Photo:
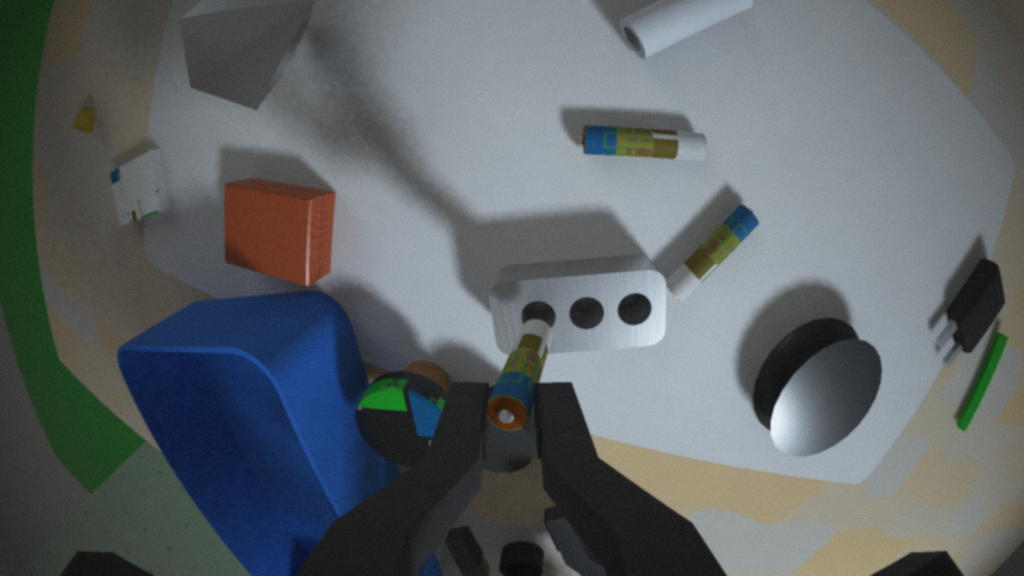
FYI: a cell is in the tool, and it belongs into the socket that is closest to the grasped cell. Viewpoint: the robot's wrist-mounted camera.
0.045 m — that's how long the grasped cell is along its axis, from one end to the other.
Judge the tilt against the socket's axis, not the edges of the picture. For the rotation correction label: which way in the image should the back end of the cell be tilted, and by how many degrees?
Right, 6°
